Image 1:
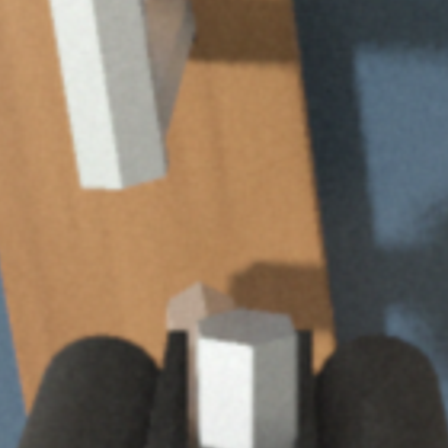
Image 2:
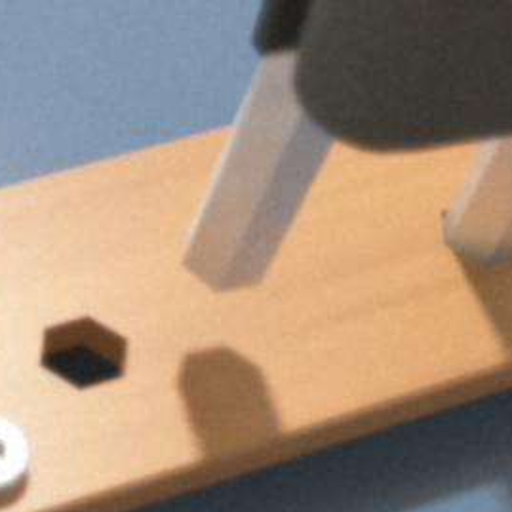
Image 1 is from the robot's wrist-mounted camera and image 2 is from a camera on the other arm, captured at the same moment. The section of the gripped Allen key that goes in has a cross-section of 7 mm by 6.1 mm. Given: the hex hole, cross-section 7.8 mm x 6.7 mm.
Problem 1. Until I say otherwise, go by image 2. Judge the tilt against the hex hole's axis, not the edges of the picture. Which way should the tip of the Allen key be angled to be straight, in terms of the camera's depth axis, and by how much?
Toward the camera, 5°

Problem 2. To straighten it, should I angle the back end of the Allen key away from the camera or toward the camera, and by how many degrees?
Away from the camera, 5 degrees

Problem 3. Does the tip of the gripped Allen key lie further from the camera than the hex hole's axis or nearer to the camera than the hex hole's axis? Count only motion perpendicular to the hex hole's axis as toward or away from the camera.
Further

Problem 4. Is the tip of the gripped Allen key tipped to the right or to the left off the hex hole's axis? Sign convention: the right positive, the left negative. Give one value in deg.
-4

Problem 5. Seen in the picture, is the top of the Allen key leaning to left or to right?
right

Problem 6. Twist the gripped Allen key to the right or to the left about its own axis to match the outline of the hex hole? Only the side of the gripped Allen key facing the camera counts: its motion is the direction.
Right

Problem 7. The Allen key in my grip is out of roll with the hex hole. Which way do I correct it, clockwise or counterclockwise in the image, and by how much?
Counterclockwise, by 7°.
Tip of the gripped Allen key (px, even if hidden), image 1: (200, 315)
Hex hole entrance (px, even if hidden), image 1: (212, 384)
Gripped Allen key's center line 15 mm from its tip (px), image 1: (212, 376)
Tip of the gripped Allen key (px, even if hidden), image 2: (222, 260)
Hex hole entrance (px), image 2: (84, 352)
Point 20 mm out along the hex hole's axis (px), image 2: (129, 162)
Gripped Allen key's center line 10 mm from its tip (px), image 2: (263, 173)
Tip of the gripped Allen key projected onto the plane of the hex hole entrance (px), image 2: (201, 323)
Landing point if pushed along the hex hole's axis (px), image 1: (203, 288)

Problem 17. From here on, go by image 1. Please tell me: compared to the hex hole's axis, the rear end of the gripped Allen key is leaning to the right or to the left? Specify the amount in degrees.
Right, 7°

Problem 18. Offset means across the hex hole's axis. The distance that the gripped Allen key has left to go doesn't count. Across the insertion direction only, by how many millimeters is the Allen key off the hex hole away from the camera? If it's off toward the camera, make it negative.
-9.9 mm

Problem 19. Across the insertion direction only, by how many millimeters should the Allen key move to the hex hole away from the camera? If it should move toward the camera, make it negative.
+9.9 mm
